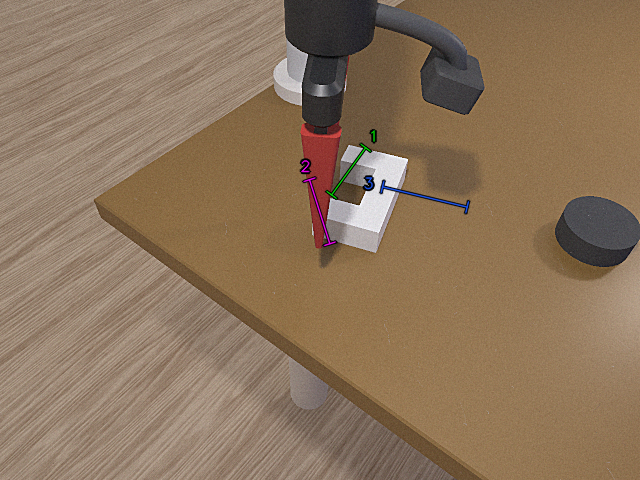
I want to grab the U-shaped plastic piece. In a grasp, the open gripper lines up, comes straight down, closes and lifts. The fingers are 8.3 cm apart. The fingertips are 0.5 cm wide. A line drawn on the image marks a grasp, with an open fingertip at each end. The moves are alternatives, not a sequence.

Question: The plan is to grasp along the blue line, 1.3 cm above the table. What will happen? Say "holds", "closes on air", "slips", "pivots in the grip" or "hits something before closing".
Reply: hits something before closing

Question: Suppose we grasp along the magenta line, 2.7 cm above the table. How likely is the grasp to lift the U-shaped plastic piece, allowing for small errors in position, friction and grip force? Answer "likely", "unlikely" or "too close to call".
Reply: unlikely
